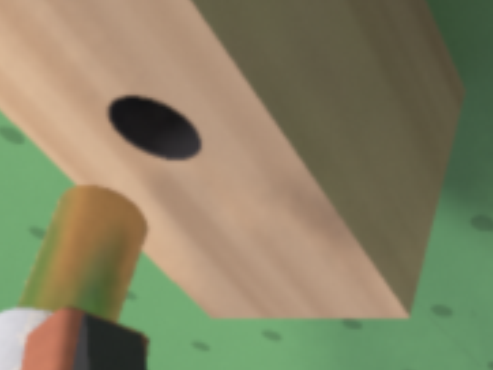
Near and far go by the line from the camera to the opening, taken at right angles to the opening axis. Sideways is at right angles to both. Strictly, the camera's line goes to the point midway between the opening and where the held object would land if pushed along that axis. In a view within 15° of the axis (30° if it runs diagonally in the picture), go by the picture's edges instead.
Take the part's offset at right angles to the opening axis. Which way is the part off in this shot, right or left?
It's off to the left.
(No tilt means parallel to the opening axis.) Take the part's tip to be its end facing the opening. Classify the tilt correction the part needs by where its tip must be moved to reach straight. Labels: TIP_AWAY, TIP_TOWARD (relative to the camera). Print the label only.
TIP_TOWARD
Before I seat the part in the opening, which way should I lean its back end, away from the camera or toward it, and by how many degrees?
Away from the camera, by 8 degrees.
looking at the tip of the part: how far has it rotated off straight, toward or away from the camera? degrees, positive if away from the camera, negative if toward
+8°
